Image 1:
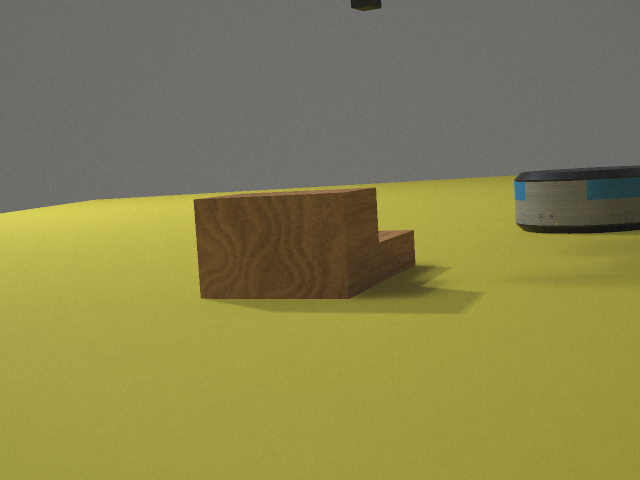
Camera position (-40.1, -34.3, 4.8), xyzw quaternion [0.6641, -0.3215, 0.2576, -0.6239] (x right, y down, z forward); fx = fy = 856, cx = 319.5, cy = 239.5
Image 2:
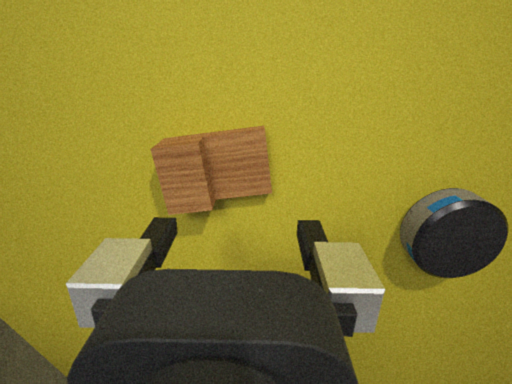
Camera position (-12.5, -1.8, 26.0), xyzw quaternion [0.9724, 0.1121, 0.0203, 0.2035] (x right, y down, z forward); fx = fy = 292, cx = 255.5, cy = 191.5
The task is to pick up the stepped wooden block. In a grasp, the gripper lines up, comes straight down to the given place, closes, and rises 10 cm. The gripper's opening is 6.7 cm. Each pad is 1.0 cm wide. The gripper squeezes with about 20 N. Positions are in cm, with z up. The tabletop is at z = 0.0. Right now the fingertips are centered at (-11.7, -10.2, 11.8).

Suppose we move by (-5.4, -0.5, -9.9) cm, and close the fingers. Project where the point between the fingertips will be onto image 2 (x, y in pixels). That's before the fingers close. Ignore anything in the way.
(181, 160)

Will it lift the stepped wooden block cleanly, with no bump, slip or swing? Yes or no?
Yes

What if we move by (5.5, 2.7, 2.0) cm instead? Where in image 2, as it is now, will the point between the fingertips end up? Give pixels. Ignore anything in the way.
(359, 222)

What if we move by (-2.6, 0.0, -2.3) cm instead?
(199, 199)

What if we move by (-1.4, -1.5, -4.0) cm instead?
(217, 211)

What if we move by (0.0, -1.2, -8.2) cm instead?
(240, 188)

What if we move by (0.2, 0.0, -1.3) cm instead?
(242, 216)

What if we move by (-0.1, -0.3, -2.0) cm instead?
(237, 213)

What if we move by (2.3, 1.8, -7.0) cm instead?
(277, 165)

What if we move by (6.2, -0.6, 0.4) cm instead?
(341, 259)
